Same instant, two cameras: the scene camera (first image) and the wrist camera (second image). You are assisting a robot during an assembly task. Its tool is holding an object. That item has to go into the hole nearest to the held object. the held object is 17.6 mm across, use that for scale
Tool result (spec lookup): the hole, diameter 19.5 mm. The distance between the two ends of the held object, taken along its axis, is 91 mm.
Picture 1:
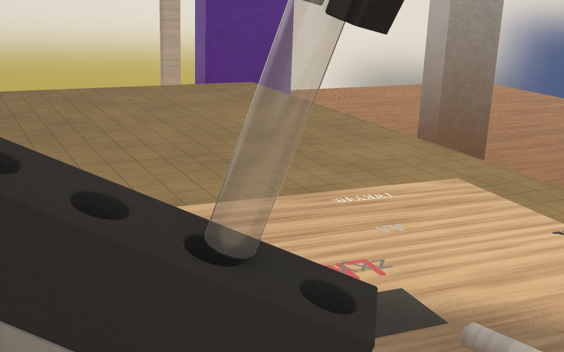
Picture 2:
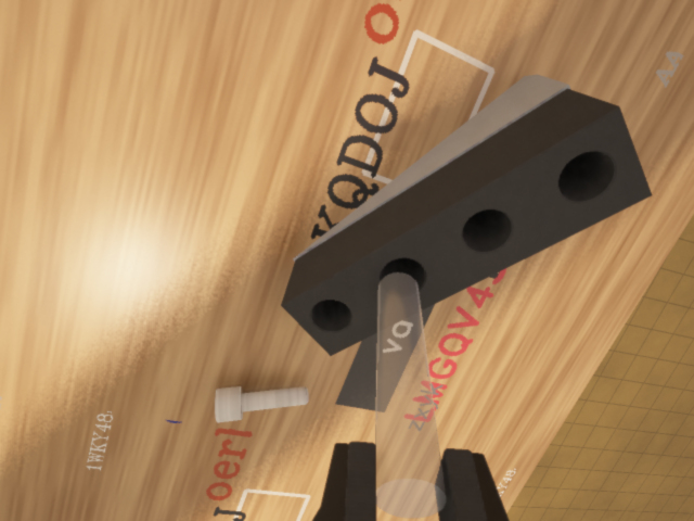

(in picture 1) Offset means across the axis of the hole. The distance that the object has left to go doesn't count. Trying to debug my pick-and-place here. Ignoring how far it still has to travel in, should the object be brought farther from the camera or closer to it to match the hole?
Closer

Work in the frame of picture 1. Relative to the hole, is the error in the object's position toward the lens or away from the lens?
Away from the lens

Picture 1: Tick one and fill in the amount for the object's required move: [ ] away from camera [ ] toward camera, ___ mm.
Toward camera, 1.7 mm

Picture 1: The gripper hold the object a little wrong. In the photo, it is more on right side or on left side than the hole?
Right side

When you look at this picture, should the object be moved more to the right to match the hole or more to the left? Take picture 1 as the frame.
left
